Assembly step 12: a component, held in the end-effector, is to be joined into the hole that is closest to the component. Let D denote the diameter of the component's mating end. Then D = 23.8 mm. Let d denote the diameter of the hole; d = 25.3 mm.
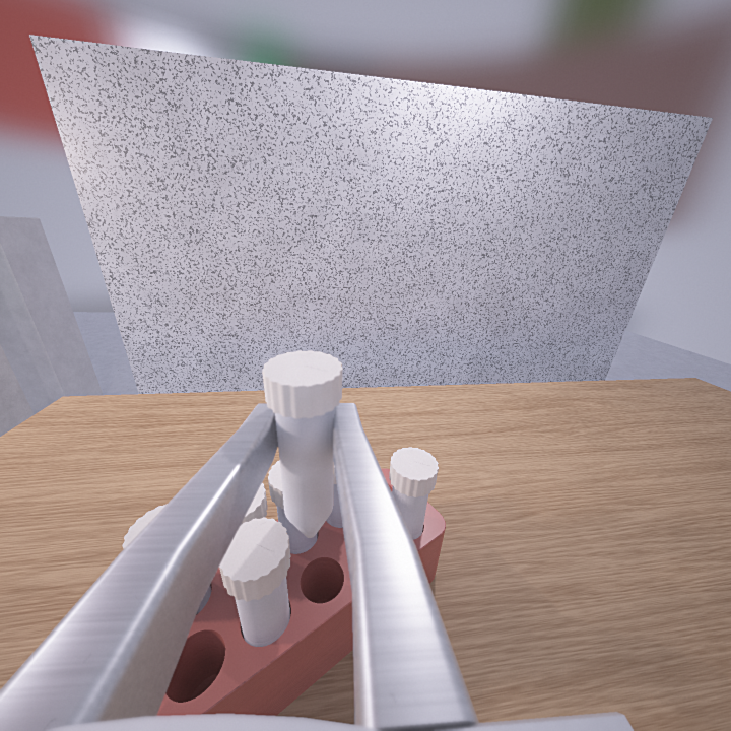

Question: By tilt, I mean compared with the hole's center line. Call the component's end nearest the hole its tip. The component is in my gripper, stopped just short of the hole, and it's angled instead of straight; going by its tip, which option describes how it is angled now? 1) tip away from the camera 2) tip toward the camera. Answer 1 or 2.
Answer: 1
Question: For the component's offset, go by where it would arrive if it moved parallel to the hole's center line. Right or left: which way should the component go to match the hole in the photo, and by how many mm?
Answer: Right, 5.6 mm
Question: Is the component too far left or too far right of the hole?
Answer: left
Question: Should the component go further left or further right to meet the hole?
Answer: right
